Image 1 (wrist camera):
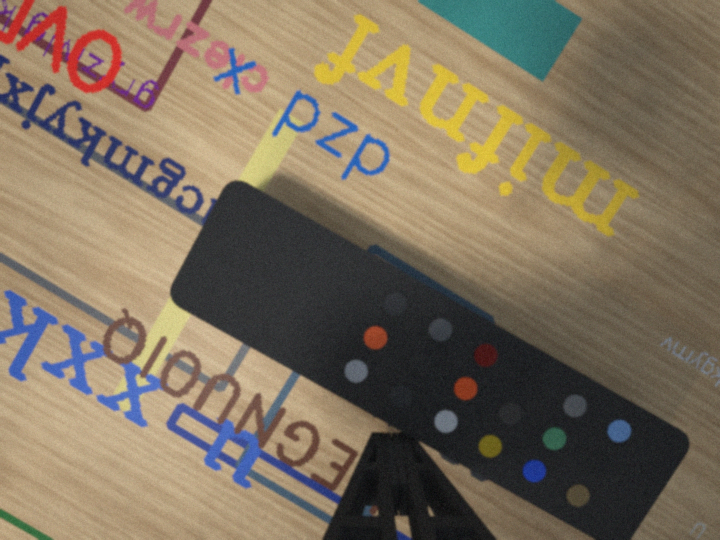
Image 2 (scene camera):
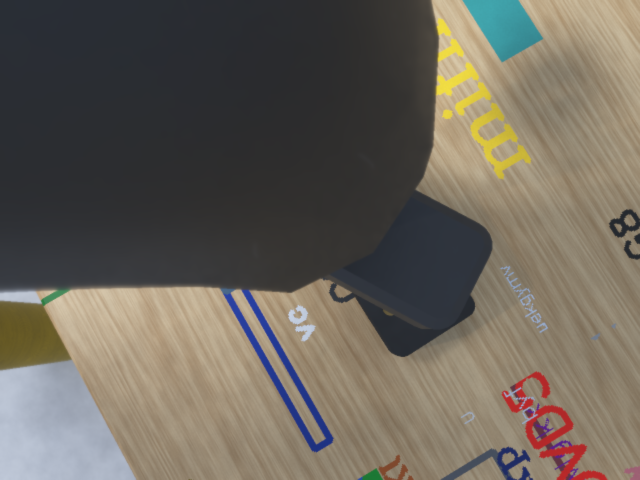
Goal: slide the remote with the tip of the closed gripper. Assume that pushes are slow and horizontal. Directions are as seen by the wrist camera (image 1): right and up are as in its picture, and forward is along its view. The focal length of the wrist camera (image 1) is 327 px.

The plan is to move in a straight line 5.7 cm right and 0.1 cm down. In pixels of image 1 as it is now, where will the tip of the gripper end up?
(560, 449)

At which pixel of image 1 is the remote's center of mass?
(426, 360)

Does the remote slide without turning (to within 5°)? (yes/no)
no
